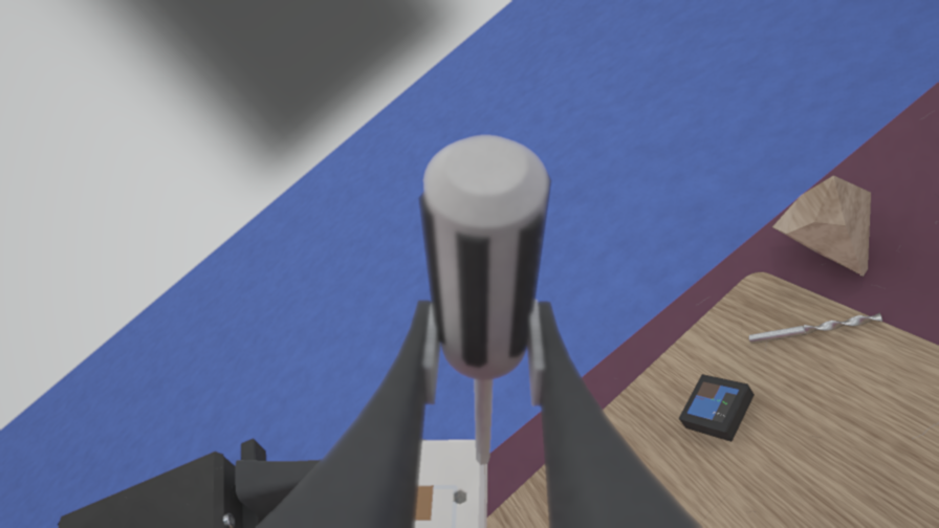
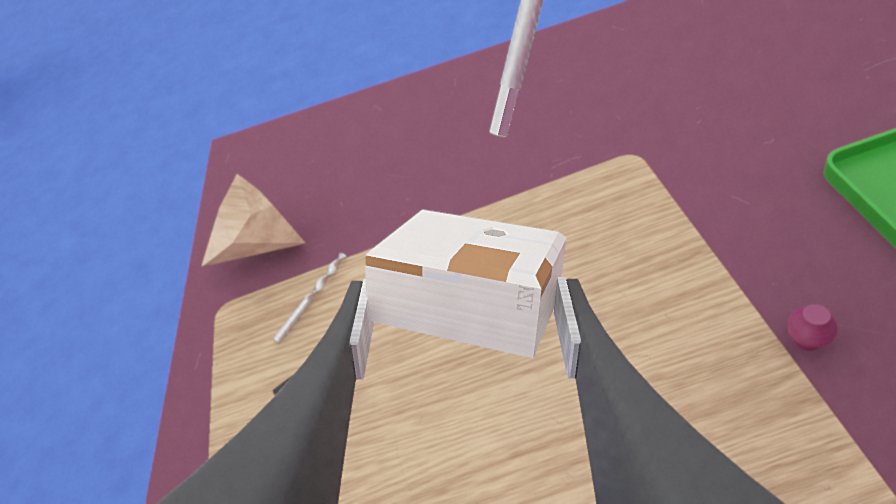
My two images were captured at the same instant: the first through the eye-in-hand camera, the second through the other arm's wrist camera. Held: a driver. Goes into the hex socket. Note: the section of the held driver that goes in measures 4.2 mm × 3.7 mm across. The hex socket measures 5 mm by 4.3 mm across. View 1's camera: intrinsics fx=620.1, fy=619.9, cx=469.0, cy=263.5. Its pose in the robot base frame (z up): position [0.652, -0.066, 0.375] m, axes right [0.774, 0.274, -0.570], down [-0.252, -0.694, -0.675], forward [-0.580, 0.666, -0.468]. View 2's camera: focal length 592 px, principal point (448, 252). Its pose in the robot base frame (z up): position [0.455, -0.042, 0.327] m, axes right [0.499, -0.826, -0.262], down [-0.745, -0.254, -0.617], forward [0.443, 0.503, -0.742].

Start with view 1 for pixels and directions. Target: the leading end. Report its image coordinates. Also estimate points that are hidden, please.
(482, 458)

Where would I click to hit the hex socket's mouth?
(460, 496)

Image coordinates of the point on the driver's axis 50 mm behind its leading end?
(483, 387)

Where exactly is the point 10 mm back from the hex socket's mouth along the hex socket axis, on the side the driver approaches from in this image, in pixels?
(457, 482)

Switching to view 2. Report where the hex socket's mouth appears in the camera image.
(495, 231)

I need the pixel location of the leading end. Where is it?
(498, 134)

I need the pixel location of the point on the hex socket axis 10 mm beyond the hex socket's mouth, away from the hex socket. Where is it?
(499, 185)

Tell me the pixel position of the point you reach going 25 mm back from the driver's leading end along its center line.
(529, 8)

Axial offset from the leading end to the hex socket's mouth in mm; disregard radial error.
18.6 mm

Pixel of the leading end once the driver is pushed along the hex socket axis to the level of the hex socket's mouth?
(492, 217)

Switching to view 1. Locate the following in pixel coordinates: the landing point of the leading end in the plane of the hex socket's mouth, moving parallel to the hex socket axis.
(486, 487)

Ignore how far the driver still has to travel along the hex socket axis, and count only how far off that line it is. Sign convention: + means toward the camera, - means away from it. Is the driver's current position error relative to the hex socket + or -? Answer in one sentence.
The error is -.

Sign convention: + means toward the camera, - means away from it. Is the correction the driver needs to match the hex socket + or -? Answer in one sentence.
The correction is +.

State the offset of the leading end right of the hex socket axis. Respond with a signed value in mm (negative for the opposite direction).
8.7

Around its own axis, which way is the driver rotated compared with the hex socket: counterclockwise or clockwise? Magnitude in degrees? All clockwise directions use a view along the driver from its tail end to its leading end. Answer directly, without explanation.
clockwise, 19°

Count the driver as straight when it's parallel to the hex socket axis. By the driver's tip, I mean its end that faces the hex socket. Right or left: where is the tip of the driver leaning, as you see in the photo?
left

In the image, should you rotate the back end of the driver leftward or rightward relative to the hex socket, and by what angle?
Leftward, 2°

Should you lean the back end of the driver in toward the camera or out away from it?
away

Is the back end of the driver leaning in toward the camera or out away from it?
toward

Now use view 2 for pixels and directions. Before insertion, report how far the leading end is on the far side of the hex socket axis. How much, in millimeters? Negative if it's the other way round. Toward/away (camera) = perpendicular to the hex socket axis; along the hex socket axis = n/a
8.8
